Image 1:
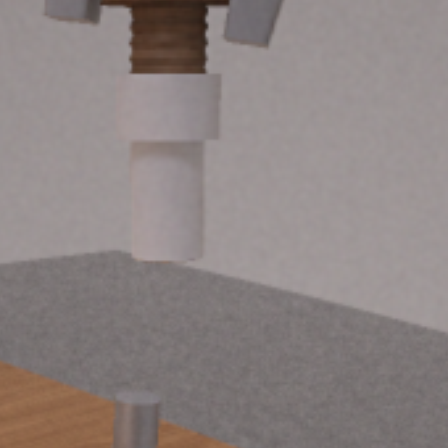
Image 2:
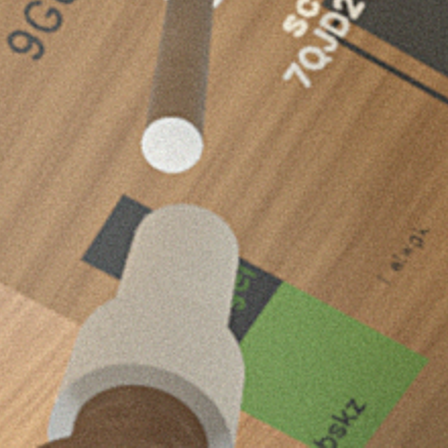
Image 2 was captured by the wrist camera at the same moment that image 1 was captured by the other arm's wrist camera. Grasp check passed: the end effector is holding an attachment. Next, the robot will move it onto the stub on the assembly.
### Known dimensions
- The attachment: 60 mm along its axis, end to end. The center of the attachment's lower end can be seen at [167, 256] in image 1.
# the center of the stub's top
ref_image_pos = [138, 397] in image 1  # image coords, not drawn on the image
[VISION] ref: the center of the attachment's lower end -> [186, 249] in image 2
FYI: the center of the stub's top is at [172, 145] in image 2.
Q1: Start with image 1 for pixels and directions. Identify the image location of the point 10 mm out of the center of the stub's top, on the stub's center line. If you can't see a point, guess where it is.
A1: [141, 347]
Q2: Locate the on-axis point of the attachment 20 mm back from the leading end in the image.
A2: [167, 148]
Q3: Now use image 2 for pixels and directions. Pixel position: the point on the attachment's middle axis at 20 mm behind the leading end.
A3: [161, 354]
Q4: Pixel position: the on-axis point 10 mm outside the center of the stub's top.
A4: [167, 180]
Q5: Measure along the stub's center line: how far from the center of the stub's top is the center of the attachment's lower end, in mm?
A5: 27 mm
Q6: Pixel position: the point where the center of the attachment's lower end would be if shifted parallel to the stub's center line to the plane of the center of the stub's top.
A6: [196, 141]
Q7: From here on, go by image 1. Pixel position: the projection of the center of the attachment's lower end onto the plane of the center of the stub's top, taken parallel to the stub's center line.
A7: [156, 398]
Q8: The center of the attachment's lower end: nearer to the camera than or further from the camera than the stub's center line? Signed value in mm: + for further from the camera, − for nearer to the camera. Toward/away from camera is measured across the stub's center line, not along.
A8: 0
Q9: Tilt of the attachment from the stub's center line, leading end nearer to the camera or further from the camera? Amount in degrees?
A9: 0.3 degrees further
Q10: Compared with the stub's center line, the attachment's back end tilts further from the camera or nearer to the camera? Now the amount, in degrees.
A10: 0.3 degrees nearer
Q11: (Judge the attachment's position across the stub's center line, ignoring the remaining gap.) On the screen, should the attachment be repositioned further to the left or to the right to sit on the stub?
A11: It should be repositioned further to the left.
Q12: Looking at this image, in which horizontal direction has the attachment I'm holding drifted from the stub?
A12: To the right.
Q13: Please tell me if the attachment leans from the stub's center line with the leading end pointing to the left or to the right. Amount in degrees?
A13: 4.9 degrees right
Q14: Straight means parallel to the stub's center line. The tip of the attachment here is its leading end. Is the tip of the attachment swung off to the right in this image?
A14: Yes.
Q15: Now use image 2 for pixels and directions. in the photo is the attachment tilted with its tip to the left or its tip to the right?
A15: right
